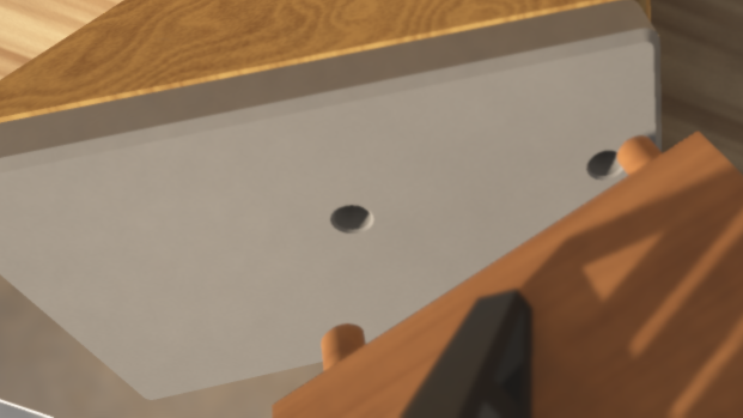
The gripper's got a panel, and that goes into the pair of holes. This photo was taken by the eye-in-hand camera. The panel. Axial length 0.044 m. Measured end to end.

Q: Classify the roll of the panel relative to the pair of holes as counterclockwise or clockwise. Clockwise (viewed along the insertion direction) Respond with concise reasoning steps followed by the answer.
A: Across its leading end, its midline runs from (325, 344) to (647, 138)
Matched to the pair of holes, that would run from (298, 319) to (654, 170)
So it's rolled about 15° counterclockwise
Answer: Counterclockwise
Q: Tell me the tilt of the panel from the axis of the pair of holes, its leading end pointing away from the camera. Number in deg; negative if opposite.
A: +1
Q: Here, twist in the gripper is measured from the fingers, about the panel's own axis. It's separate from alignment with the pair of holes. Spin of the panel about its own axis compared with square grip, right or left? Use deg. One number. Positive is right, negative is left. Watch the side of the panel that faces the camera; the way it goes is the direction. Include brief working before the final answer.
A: Across its leading end, its midline runs from (325, 344) to (647, 138)
Square in the fingers, that would run from (322, 343) to (648, 141)
So it's rolled about 1° left
Answer: -1
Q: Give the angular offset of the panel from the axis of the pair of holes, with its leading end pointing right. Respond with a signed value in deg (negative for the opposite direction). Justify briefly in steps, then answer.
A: Leading end at (490, 239)
20 mm back along its center line: (549, 375)
If it were straight, that would be at (505, 390)
The difference has a component of 44.6 px right
At about 9.6 px/mm, that's 44.6 / 9.6 = 4.6 mm
Its tail end leans asin(4.6 / 20) = 13° that way, so its leading end points left
Answer: -13
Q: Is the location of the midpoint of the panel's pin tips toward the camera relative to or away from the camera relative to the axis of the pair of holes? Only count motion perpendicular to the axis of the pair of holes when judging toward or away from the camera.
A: Toward
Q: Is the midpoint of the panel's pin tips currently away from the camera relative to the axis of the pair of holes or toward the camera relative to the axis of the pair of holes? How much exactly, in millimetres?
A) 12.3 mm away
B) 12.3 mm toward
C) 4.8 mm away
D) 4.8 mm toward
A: B
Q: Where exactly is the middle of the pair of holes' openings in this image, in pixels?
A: (480, 192)
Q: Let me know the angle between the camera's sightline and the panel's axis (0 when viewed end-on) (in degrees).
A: 50 degrees
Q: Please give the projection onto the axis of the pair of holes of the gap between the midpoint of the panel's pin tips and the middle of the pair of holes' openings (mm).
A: 21.0 mm
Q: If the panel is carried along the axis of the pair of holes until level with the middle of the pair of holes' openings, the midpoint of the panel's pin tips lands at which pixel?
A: (479, 137)
